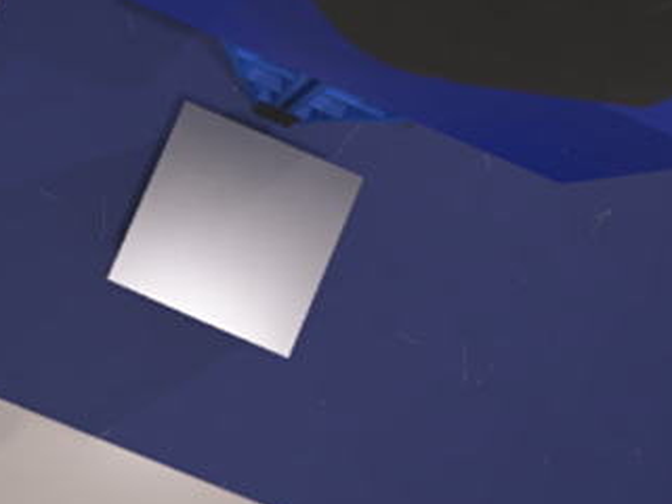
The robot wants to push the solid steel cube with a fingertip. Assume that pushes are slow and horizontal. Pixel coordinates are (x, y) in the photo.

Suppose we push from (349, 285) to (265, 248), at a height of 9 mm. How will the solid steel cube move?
It slides along with almost no turn.
